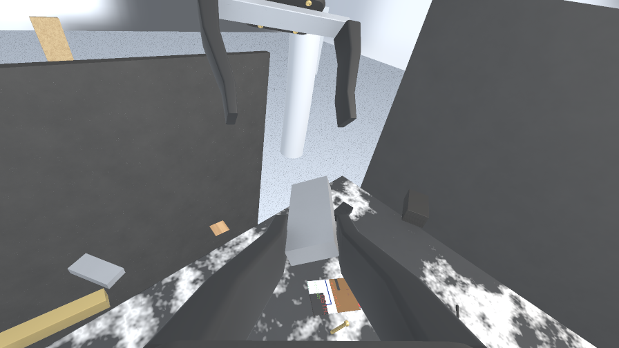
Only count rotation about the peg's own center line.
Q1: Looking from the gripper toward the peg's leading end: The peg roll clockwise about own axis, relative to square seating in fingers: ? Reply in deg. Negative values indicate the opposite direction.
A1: -16.6

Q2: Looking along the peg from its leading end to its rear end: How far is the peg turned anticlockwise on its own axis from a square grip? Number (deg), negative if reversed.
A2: -16.6
